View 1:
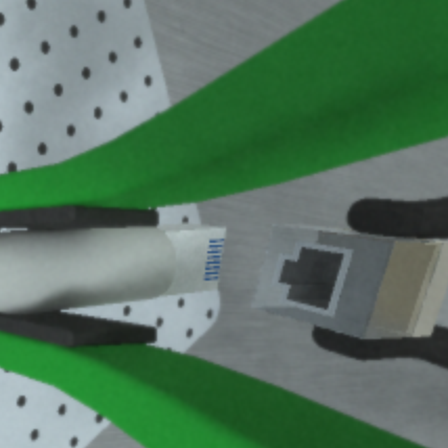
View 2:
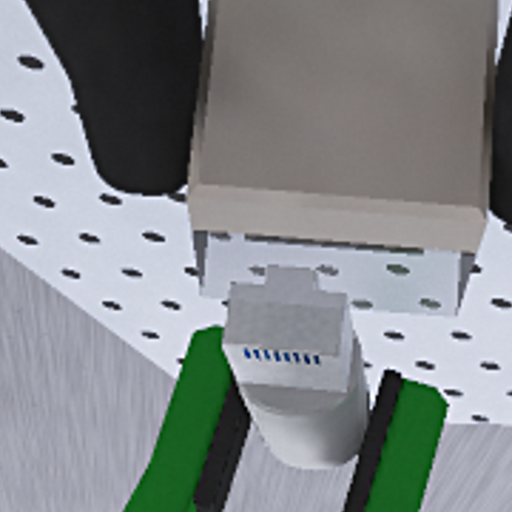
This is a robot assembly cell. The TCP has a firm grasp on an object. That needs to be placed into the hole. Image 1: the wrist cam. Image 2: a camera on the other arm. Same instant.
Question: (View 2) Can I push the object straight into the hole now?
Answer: Not yet. Swing the object's tail end 5° left, pivoting on its leading end. Roll it 2° clockwise, as seen from its tail end. Shift the object 4 mm right. Then push it straight in.
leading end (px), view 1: (203, 255)
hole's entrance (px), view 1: (314, 277)
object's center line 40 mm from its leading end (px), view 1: (27, 271)
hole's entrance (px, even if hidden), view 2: (339, 193)
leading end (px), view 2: (284, 318)
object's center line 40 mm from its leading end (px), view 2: (313, 411)
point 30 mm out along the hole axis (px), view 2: (330, 299)
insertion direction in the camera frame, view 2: [0.10, -0.32, -0.94]
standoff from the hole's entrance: 36 mm
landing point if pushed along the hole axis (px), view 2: (284, 195)
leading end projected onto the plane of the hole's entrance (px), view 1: (323, 258)

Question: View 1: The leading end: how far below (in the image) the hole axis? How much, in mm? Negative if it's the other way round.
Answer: -4

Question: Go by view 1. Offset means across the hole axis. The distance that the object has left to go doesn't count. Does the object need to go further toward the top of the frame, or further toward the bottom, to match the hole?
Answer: Further toward the bottom
